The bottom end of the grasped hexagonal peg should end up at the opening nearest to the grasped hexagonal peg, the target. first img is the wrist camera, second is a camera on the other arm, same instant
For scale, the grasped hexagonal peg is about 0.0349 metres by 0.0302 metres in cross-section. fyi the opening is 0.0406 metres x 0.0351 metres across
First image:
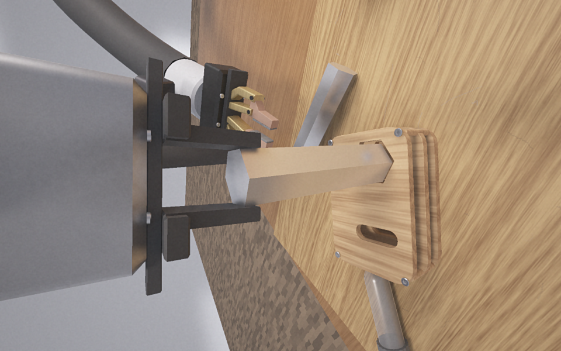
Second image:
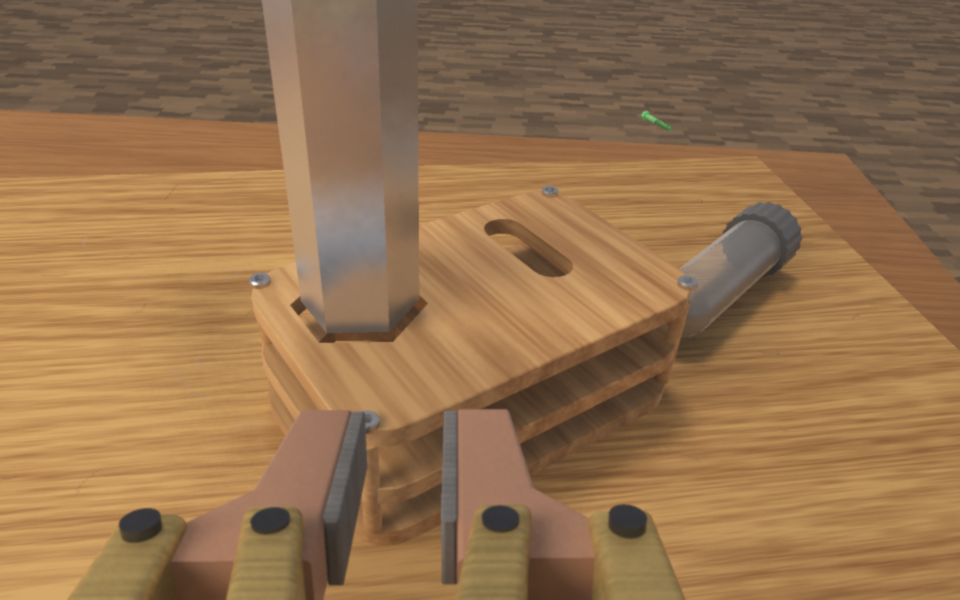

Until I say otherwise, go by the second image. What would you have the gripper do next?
It's lined up and straight, so slide it straight in.
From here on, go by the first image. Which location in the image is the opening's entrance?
(371,161)
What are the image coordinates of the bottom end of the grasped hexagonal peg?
(372,163)
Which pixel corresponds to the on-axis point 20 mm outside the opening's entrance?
(355,163)
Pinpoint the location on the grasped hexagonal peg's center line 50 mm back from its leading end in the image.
(328,167)
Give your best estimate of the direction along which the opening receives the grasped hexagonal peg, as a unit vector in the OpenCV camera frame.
[0.84, -0.10, 0.54]
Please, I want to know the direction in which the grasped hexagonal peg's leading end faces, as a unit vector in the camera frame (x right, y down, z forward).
[0.84, -0.10, 0.54]
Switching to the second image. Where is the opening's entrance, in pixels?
(359,304)
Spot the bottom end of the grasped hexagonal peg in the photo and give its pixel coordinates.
(360,300)
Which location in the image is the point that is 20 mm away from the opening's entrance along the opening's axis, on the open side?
(355,247)
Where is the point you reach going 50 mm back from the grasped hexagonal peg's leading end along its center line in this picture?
(349,143)
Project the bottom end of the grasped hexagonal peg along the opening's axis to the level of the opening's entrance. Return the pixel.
(360,300)
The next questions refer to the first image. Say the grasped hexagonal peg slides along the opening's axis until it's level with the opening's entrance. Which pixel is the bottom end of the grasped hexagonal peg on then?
(372,163)
